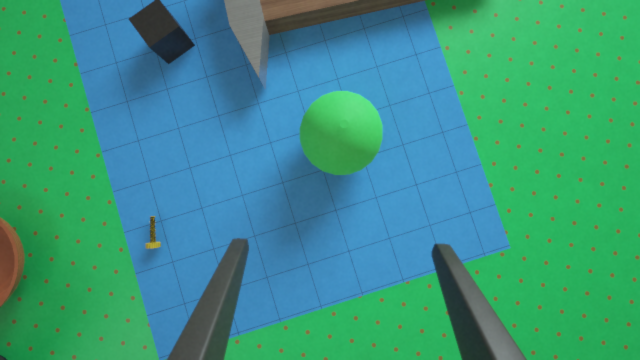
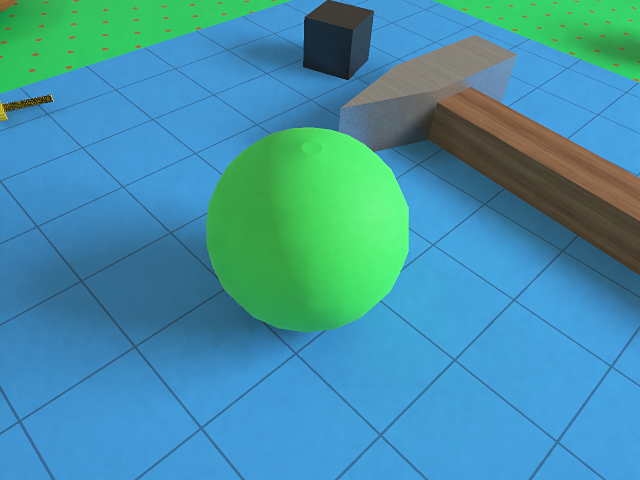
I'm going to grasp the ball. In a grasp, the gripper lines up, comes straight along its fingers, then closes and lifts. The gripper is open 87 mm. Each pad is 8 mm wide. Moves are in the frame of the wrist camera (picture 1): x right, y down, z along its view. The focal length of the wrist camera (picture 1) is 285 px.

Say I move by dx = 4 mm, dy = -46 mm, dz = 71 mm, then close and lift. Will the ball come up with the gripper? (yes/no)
no

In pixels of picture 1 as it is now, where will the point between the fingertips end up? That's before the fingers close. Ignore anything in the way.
(338, 158)

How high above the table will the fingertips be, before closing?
60 mm

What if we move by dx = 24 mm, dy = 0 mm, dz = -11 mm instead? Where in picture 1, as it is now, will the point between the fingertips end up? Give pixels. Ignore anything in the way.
(396, 251)

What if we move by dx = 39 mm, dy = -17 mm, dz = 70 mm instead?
(388, 199)

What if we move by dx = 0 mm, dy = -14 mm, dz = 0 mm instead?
(340, 216)

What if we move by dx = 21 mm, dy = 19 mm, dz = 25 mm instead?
(374, 270)

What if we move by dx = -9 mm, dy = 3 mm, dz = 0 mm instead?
(321, 251)

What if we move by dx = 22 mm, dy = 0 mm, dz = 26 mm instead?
(376, 235)

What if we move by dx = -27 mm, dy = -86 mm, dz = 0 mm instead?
(283, 63)

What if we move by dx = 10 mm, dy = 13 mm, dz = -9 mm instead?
(364, 280)
